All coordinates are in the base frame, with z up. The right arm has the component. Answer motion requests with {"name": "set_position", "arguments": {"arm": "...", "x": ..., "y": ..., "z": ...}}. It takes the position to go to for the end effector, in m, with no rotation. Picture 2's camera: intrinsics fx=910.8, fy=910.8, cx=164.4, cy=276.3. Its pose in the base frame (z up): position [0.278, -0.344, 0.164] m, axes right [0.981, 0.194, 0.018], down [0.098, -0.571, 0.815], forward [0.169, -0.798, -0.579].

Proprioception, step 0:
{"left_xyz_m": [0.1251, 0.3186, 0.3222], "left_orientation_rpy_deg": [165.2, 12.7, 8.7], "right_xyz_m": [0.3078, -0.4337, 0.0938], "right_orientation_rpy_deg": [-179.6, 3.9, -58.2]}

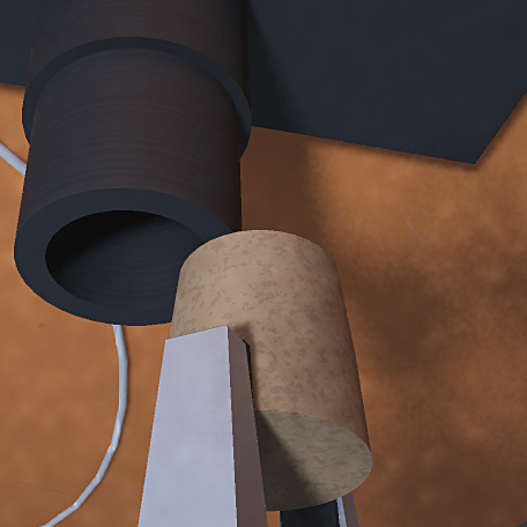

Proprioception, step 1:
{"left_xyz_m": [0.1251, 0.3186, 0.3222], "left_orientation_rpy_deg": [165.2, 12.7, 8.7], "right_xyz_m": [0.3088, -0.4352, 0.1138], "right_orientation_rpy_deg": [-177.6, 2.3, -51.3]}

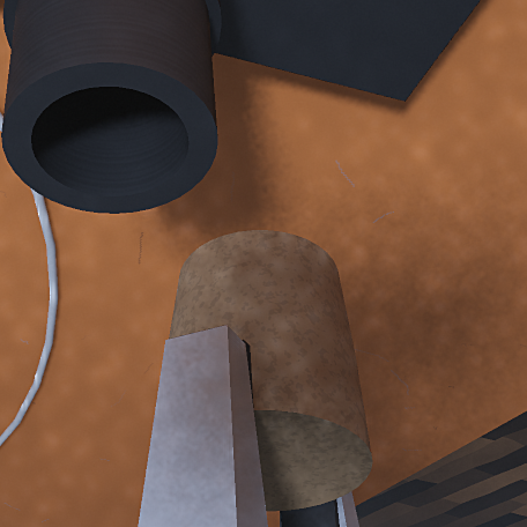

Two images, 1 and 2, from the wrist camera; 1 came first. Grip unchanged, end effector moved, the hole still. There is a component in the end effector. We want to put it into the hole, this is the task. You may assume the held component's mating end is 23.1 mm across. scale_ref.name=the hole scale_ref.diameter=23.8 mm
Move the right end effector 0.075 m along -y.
{"name": "set_position", "arguments": {"arm": "right", "x": 0.3088, "y": -0.5102, "z": 0.1138}}
